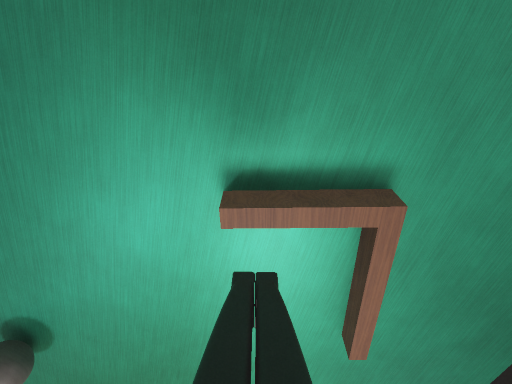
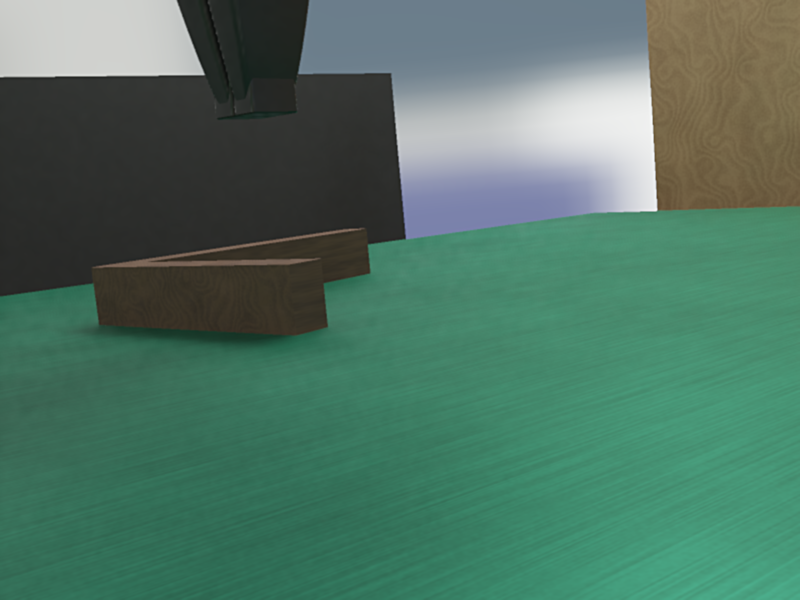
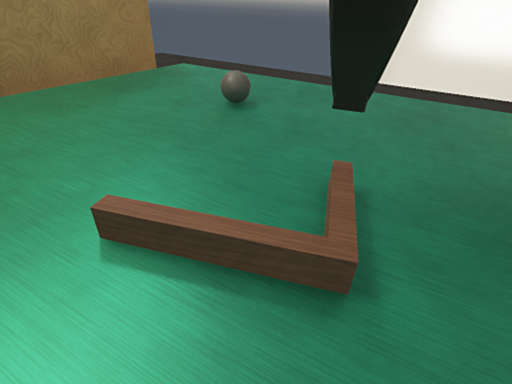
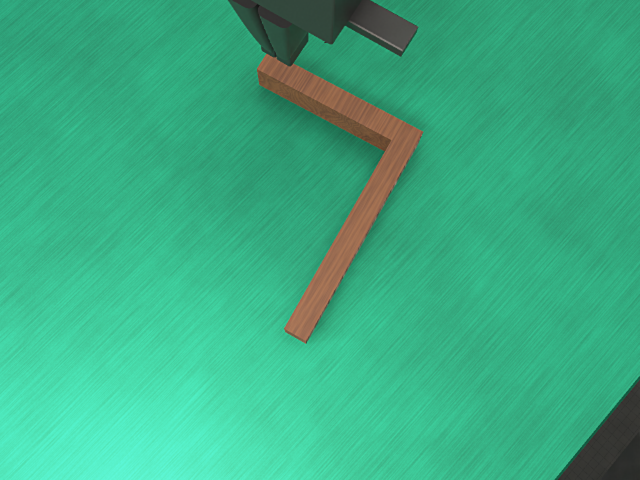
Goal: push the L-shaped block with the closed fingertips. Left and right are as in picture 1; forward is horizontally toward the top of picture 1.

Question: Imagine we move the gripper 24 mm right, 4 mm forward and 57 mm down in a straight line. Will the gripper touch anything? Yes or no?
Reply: Yes
